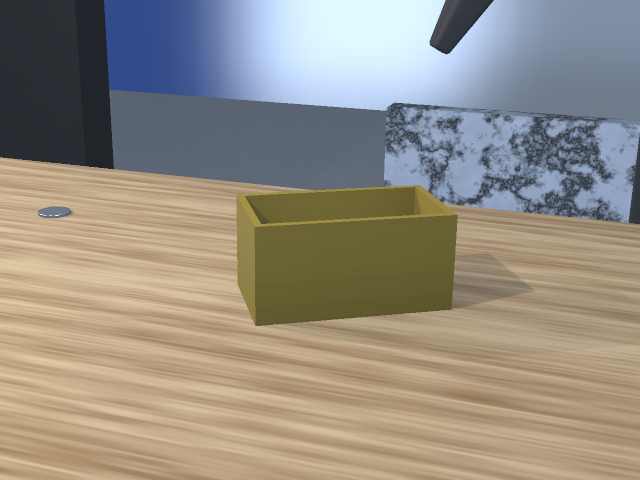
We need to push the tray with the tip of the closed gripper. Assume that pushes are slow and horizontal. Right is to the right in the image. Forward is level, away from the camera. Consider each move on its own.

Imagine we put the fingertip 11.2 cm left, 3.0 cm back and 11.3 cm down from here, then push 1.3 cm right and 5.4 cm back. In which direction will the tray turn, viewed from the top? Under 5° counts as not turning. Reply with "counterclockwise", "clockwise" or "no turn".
counterclockwise

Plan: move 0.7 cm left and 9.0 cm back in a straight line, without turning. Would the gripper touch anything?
No

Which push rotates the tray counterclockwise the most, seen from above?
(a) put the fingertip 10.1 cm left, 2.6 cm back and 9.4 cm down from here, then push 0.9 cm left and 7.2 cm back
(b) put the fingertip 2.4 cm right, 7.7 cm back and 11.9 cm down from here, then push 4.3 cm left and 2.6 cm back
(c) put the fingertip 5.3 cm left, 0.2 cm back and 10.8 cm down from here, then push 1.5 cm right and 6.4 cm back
(a)

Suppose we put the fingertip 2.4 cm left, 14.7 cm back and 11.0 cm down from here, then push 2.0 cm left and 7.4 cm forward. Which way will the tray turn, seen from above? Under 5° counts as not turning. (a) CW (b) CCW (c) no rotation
b
